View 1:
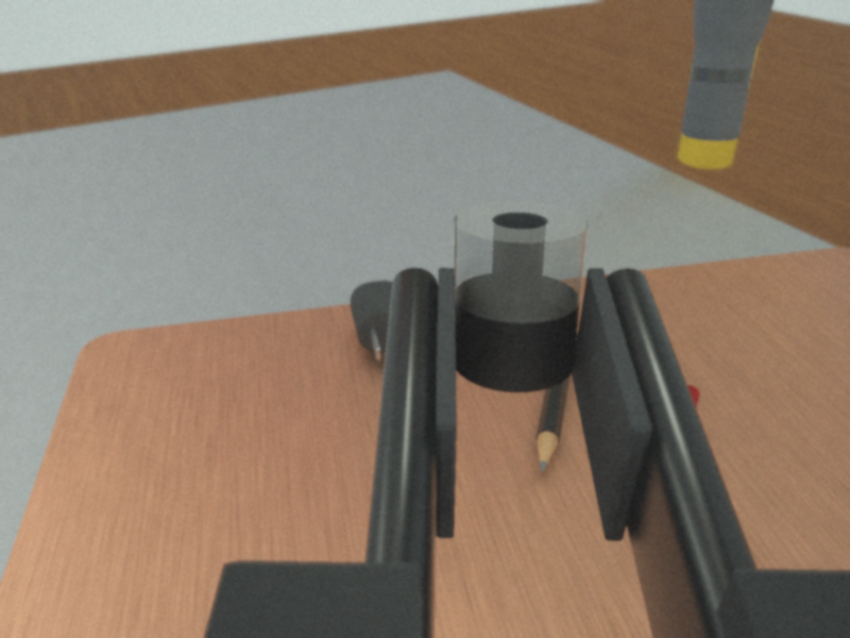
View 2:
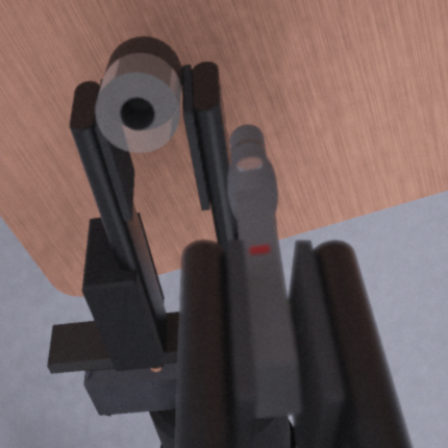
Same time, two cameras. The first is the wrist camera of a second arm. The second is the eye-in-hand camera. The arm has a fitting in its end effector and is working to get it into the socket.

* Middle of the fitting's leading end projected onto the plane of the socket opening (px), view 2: (244, 113)
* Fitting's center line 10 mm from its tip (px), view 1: (723, 56)

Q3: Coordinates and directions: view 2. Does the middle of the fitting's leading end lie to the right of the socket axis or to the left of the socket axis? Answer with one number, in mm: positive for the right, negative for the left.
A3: 24.6
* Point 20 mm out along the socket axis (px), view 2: (130, 154)
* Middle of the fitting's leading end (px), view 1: (709, 135)
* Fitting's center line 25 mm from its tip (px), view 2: (253, 199)

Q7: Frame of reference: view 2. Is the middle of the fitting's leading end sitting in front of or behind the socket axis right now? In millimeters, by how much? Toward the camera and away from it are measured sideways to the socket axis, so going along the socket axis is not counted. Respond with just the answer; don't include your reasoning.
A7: 1.0 mm in front
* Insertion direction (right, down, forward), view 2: [0.06, -0.64, 0.76]
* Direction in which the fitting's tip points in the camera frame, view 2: [0.05, -0.64, 0.76]
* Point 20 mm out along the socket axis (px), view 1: (527, 79)
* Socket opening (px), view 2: (137, 114)
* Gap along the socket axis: 13.1 mm
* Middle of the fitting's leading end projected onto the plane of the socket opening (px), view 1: (694, 229)
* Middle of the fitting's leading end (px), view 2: (246, 139)
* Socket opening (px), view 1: (520, 220)
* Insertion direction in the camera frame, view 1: [0.01, 0.90, 0.44]
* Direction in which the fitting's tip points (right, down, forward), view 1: [0.00, 0.90, 0.44]
